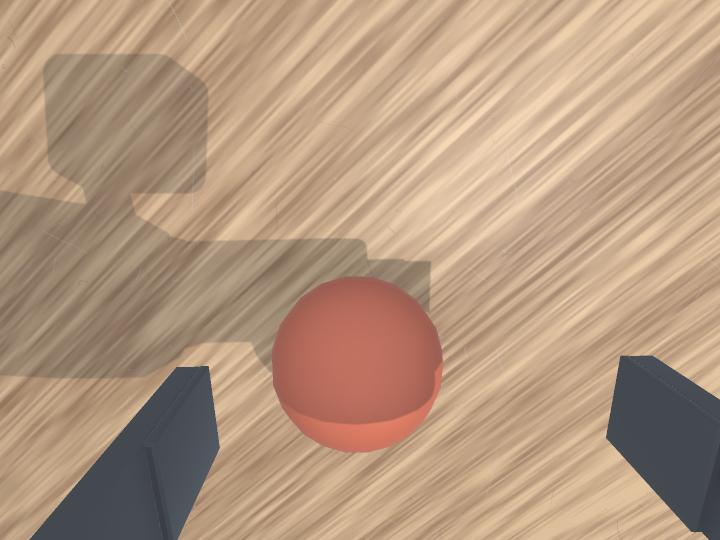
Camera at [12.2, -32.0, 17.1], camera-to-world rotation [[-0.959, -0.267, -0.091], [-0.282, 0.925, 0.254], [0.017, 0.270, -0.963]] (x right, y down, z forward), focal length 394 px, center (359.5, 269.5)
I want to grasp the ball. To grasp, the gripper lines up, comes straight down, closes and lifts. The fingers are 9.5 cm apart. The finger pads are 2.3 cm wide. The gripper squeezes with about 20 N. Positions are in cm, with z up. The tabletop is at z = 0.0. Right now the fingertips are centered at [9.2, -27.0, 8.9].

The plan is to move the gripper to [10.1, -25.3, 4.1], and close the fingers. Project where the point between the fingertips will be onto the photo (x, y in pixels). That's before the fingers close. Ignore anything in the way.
[358, 359]

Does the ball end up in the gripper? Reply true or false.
true
